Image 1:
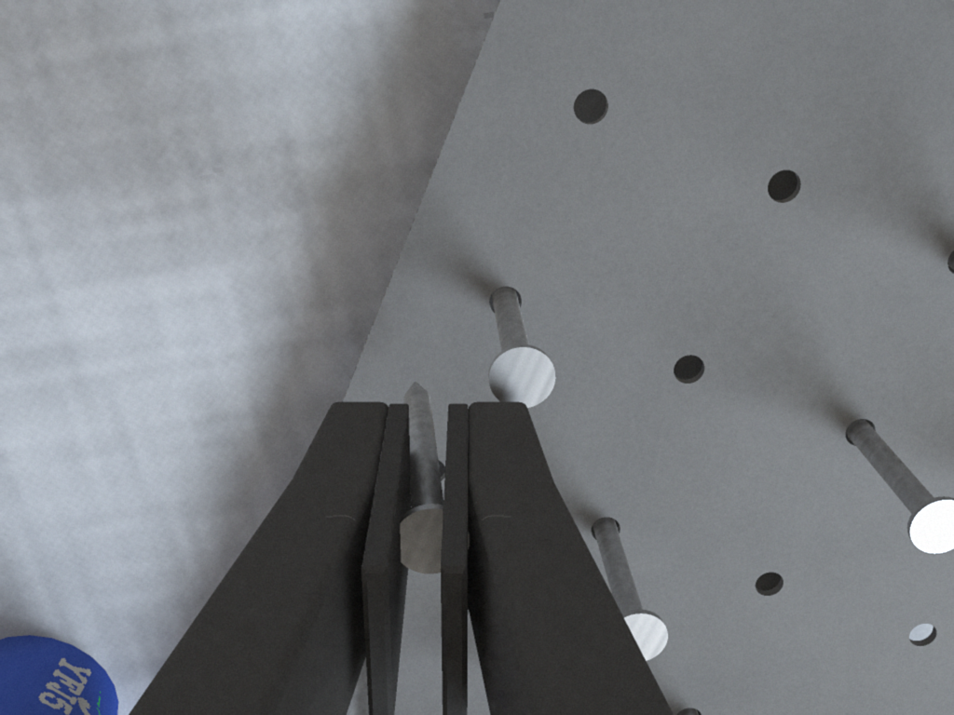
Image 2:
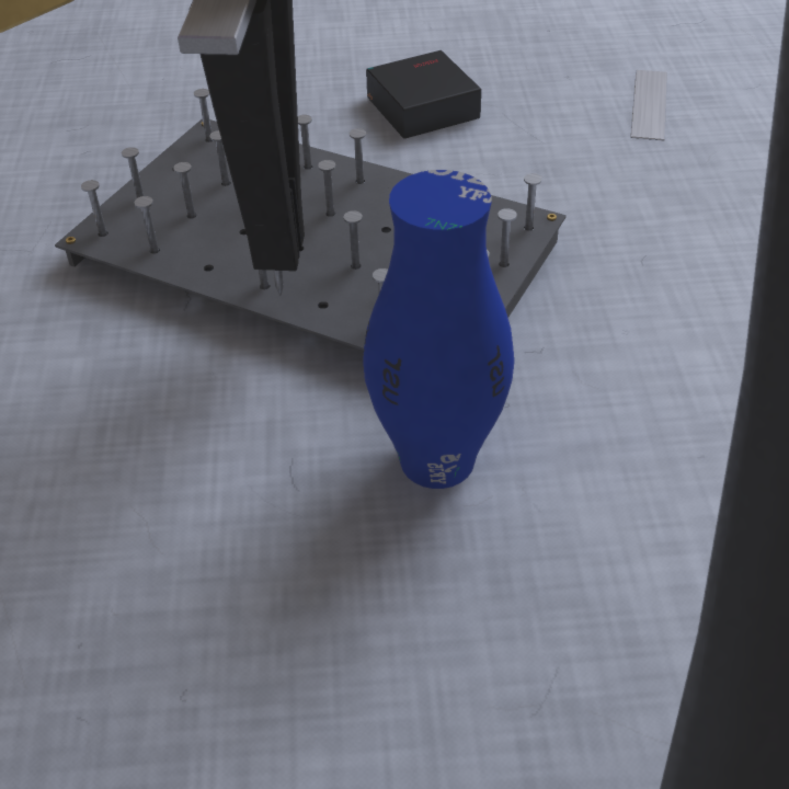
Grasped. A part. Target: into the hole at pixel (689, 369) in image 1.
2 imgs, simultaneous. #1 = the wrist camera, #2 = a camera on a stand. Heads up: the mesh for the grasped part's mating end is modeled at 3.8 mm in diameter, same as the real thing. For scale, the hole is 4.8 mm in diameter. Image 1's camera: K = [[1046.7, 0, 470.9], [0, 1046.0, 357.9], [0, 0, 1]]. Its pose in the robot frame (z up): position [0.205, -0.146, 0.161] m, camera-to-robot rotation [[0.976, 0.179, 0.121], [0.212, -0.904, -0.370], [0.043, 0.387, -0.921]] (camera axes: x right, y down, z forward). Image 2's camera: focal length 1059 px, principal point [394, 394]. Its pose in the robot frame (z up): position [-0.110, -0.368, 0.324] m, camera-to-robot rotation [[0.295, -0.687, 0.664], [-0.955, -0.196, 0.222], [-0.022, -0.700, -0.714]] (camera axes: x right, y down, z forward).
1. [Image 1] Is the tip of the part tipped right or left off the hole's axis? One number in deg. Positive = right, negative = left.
-2.7
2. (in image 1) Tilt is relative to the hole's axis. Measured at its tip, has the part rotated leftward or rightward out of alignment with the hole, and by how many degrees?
Leftward, 2.7°
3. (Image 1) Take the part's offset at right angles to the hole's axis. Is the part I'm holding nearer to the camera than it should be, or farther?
It's nearer than it should be.
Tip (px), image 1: [415, 383]
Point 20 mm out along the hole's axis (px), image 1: [723, 427]
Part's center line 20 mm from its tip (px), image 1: [421, 446]
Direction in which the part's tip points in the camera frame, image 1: [-0.09, -0.38, 0.92]
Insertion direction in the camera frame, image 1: [-0.04, -0.39, 0.92]
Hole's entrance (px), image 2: [299, 248]
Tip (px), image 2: [280, 295]
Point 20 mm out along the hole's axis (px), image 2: [295, 213]
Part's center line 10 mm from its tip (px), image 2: [278, 277]
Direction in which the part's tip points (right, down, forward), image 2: [0.02, 0.73, 0.68]
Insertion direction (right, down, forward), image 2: [0.02, 0.70, 0.71]
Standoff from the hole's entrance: 6.4 mm
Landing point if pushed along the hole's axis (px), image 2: [282, 306]
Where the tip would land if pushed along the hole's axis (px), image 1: [415, 365]
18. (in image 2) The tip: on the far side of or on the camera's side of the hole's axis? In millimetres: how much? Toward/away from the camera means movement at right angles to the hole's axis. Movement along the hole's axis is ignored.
40.6 mm to the camera's side
